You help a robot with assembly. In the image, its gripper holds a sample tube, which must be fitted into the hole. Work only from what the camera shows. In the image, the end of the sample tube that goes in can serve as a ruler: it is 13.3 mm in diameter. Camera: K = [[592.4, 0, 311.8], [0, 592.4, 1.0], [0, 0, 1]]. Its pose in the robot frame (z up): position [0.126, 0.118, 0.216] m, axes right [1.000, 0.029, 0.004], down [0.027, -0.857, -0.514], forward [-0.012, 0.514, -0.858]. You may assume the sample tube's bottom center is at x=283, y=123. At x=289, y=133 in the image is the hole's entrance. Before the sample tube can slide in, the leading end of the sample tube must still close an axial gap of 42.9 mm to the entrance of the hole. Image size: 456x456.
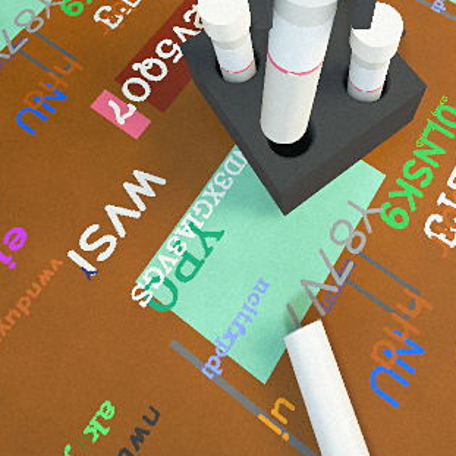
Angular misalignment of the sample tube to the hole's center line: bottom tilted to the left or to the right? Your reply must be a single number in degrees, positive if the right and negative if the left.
-7
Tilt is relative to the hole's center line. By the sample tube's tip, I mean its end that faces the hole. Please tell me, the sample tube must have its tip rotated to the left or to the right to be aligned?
To the right.
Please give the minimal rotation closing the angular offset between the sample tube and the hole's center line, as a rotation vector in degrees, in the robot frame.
[7, -6, 0]
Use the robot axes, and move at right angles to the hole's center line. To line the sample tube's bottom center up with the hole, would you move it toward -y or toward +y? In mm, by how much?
+y, 11.3 mm
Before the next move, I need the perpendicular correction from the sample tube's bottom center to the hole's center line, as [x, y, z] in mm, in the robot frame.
[-0.1, 11.3, 0.0]
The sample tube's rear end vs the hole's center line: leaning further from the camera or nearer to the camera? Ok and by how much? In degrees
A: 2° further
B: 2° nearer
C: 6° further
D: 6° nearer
C
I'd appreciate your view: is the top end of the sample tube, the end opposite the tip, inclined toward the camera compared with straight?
No
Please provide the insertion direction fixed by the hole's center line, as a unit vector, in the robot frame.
[0.00, 0.00, -1.00]
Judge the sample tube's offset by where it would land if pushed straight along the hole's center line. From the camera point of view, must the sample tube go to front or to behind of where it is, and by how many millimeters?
To behind, 11.2 mm
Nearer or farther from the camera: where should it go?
farther
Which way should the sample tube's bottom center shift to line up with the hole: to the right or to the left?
Right
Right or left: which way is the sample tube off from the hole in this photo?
It's off to the left.
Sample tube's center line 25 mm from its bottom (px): x=291, y=79
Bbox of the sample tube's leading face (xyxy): [262, 104, 304, 143]
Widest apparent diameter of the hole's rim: 47 px
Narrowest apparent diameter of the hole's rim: 46 px
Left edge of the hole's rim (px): x=266, y=136
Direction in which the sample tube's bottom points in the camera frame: [-0.11, 0.60, 0.79]
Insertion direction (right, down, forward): [0.00, 0.51, 0.86]
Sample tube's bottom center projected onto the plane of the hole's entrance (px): x=288, y=165
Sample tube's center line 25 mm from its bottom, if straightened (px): x=279, y=89
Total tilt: 9°
